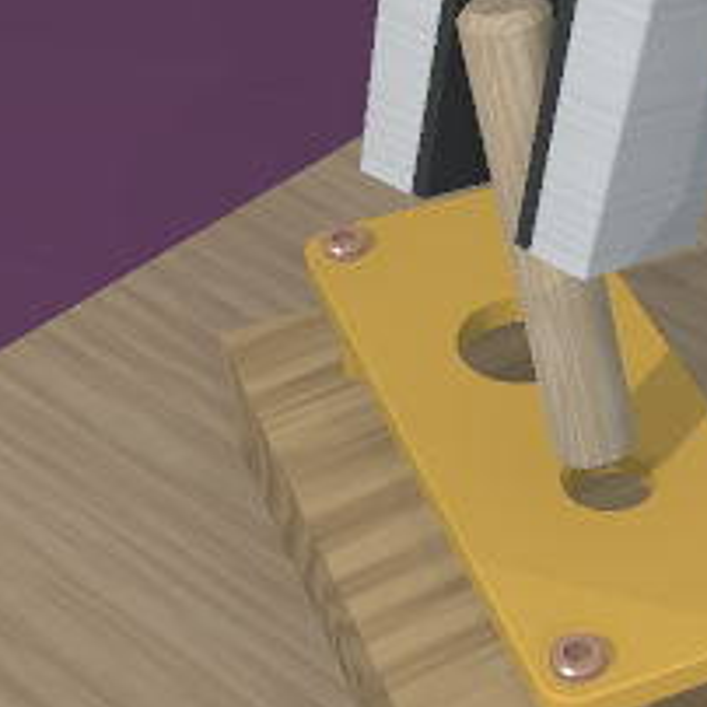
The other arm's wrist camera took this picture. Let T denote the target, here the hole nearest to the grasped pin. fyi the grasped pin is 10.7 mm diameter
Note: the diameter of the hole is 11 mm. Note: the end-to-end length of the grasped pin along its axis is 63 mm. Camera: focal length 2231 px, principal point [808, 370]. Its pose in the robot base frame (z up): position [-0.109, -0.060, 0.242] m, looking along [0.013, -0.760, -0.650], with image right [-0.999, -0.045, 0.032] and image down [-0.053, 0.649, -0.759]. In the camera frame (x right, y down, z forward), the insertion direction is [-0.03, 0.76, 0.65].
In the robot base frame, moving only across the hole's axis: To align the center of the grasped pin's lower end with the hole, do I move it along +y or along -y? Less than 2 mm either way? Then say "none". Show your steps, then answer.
Move right ≈ 1.6 mm, along [-0.99, -0.14, 0.00]
Move to the far side ≈ -0.4 mm, along [0.14, -0.99, 0.00]
y: 1.6 × -0.14 + -0.4 × -0.99 = 0.2 mm
Final answer: none
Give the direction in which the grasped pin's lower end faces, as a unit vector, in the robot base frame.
[-0.15, 0.10, -0.98]
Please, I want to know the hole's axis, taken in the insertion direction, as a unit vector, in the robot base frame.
[0.00, 0.00, -1.00]
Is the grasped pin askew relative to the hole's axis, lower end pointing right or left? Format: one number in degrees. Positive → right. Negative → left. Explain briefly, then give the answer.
Lower end at [597, 452]
50 mm back along its center line: [522, 101]
If it were straight, that would be at [584, 124]
The difference has a component of 61.3 px left
At about 8.9 px/mm, that's 61.3 / 8.9 = 6.9 mm
Its tail end leans asin(6.9 / 50) = 8° that way, so its lower end points right
Final answer: 8
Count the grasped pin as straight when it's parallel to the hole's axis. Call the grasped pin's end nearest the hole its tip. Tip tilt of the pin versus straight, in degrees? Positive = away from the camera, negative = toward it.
-7°
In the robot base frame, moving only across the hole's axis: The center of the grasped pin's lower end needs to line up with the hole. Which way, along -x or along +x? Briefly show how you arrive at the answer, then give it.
Move right ≈ 1.6 mm, along [-0.99, -0.14, 0.00]
Move to the far side ≈ -0.4 mm, along [0.14, -0.99, 0.00]
x: 1.6 × -0.99 + -0.4 × 0.14 = -1.6 mm
Final answer: -x
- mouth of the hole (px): [611, 476]
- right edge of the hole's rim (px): [654, 474]
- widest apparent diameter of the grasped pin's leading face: 60 px
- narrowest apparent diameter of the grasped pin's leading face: 34 px
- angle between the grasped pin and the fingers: 22°
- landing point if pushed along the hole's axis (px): [598, 474]
